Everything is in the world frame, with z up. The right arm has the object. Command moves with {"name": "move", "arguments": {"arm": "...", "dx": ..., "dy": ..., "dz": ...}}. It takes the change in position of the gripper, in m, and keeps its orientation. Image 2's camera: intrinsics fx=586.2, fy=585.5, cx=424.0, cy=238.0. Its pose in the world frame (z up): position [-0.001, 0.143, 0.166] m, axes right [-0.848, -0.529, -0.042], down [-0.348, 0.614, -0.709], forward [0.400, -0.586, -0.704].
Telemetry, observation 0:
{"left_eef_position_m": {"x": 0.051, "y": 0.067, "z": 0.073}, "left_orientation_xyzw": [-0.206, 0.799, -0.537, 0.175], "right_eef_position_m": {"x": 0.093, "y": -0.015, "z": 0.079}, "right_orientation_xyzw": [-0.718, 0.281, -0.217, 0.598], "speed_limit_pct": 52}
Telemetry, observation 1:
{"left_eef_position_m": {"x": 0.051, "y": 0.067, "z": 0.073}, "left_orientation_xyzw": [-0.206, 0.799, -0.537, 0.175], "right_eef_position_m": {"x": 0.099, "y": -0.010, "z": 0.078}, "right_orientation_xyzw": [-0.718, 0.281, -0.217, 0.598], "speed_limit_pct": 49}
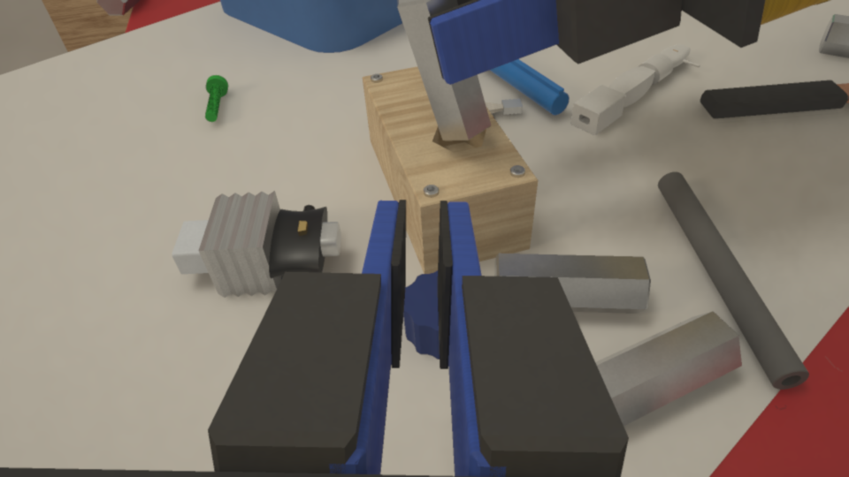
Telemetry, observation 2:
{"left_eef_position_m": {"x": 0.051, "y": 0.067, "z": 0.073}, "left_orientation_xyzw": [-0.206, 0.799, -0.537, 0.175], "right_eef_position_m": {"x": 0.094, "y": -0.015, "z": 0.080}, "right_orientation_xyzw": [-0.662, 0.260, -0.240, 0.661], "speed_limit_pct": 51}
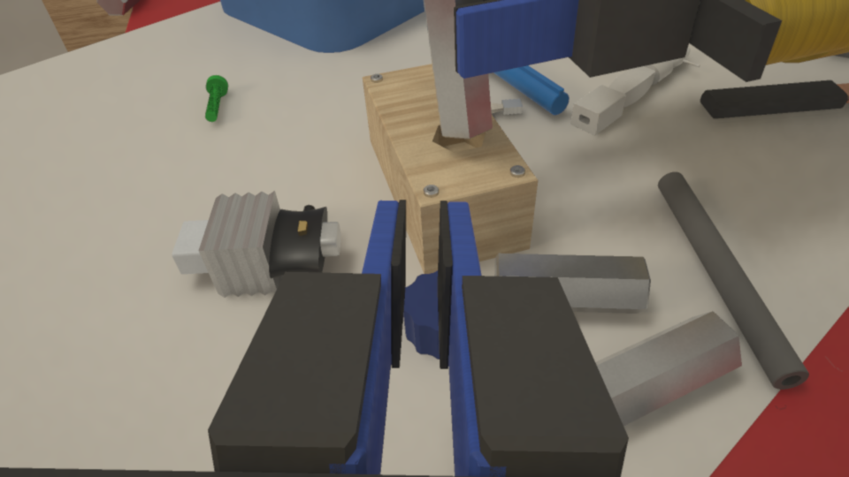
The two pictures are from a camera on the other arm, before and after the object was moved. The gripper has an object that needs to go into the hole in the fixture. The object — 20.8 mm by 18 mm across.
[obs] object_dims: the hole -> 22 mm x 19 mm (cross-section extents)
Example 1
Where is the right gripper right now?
{"x": 0.094, "y": -0.015, "z": 0.080}
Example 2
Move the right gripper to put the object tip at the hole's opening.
{"name": "move", "arguments": {"arm": "right", "dx": 0.005, "dy": -0.005, "dz": -0.008}}
